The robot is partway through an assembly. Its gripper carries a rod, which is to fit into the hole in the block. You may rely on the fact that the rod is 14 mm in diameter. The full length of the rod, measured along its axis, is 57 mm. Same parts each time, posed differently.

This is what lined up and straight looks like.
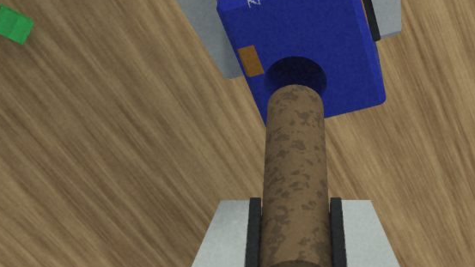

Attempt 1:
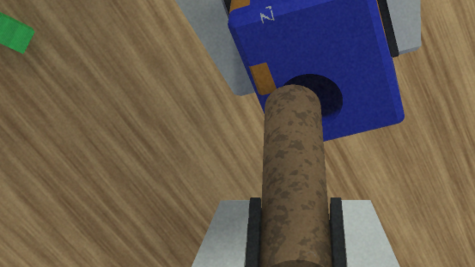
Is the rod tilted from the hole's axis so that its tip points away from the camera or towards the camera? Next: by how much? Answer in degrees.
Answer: 0°
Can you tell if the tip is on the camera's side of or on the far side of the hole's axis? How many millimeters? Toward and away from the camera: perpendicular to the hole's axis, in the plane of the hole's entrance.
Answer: 1.3 mm to the far side
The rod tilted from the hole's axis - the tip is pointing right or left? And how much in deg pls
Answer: 1° left
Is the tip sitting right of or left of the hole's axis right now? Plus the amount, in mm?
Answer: 4.3 mm left
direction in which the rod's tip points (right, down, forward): [-0.02, -0.65, 0.76]

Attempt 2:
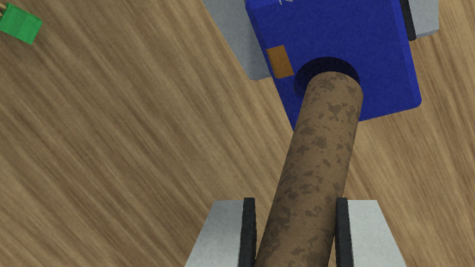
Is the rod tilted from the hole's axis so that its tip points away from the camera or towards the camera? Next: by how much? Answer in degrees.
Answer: 6° towards
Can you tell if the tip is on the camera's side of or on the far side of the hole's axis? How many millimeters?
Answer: 0.6 mm to the far side
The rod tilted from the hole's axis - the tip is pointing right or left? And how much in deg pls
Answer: 12° right
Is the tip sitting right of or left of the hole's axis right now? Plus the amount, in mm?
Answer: 1.9 mm right
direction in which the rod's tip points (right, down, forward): [0.19, -0.73, 0.65]

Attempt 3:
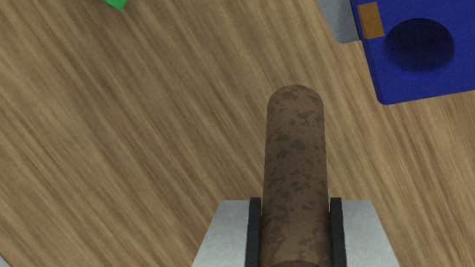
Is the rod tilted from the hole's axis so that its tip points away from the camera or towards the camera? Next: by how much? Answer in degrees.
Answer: 0°
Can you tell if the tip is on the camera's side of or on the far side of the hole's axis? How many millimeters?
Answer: 19.7 mm to the far side
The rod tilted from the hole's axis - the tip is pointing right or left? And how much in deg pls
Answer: 8° left
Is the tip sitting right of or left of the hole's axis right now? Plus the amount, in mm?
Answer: 27.3 mm left
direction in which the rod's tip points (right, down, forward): [-0.01, -0.65, 0.76]

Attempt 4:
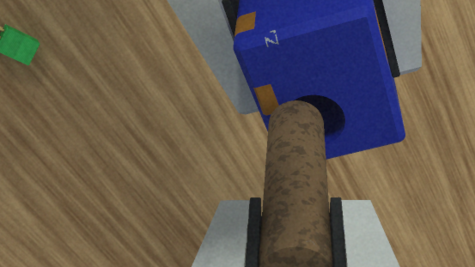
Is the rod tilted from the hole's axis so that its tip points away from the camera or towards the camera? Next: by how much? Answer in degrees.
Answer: 7° away
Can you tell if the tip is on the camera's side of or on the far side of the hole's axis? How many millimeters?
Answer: 0.2 mm to the far side
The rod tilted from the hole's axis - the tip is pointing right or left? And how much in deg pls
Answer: 0°
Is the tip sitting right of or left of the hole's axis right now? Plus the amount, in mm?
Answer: 4.3 mm left
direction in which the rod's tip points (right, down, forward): [-0.01, -0.55, 0.83]

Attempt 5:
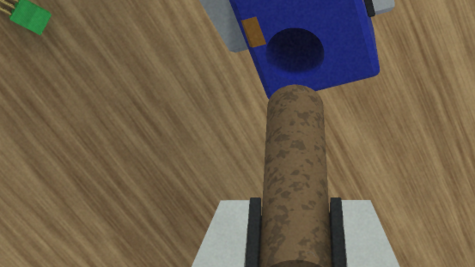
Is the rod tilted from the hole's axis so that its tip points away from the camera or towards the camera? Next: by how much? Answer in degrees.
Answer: 1° towards
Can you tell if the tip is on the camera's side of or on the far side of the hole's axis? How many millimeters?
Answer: 0.4 mm to the camera's side
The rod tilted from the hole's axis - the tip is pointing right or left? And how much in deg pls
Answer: 1° left
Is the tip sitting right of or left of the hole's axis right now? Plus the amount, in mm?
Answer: 0.6 mm right
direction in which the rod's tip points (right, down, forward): [-0.01, -0.65, 0.76]

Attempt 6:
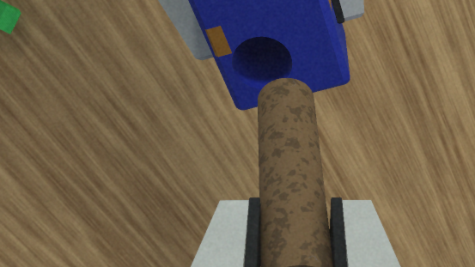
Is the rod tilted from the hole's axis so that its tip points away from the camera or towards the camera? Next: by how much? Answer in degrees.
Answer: 3° towards
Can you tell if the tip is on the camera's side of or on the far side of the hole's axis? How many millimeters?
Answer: 2.9 mm to the camera's side
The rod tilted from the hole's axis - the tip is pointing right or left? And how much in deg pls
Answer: 3° left
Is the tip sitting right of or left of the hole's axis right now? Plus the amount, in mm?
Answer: 6.6 mm right
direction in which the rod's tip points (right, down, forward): [-0.06, -0.70, 0.71]

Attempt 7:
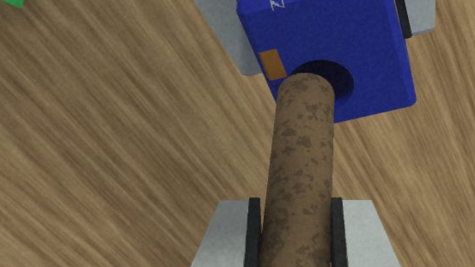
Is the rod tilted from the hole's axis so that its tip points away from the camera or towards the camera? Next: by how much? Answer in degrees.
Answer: 1° away
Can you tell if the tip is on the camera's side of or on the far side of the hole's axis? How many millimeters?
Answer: 2.1 mm to the far side
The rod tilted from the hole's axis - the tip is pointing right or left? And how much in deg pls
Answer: 3° right
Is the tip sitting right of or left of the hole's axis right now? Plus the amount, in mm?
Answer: 3.5 mm left
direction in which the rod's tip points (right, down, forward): [0.04, -0.73, 0.68]
